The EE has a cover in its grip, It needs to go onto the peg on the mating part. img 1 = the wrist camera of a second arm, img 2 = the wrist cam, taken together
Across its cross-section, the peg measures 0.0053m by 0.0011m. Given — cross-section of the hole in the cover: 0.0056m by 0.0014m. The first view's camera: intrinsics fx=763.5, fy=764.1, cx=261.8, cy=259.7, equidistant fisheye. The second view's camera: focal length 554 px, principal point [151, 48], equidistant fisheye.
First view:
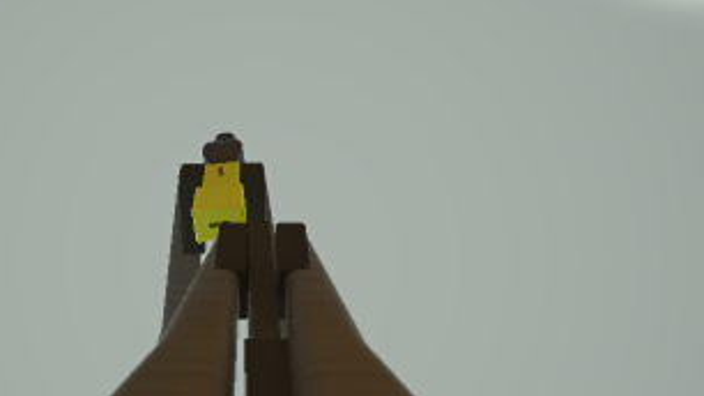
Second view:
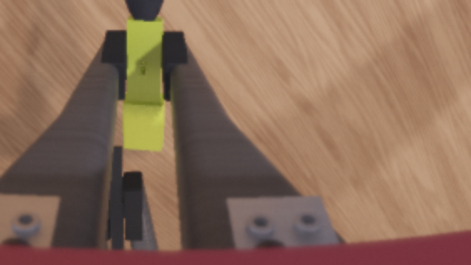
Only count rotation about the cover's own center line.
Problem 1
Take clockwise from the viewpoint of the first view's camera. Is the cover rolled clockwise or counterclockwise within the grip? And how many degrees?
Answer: Counterclockwise, 6°
